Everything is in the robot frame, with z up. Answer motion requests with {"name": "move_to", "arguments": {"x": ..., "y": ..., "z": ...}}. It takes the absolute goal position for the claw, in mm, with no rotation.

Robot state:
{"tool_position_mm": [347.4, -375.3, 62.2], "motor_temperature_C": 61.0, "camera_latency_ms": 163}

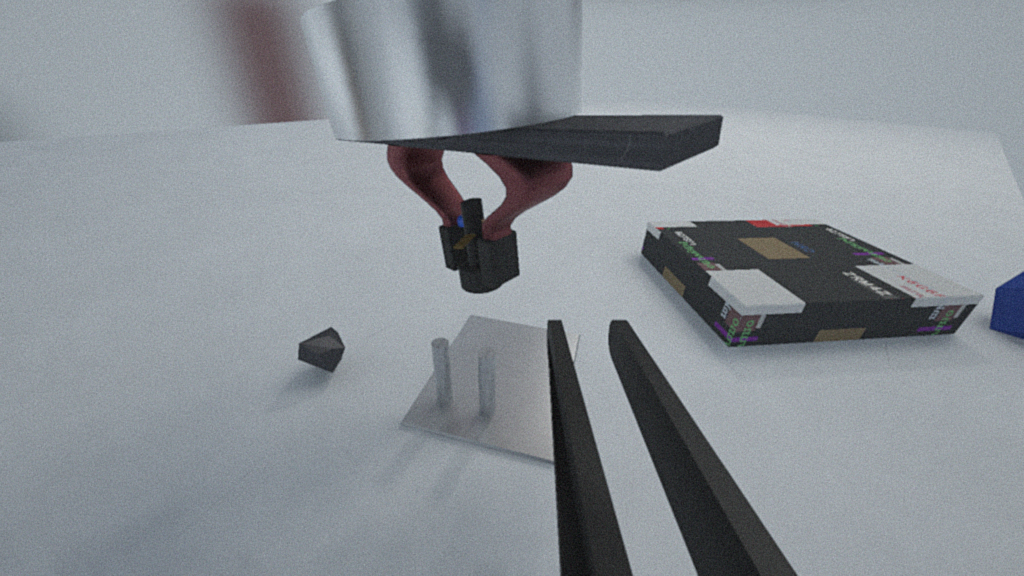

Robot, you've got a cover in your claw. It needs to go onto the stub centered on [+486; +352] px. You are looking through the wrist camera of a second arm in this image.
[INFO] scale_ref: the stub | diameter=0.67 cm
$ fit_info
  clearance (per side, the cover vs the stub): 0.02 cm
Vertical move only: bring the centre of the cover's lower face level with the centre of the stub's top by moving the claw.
{"name": "move_to", "arguments": {"x": 347.4, "y": -375.3, "z": 37.8}}
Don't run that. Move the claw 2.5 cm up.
{"name": "move_to", "arguments": {"x": 347.4, "y": -375.3, "z": 87.2}}
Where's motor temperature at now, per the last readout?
61.0 C
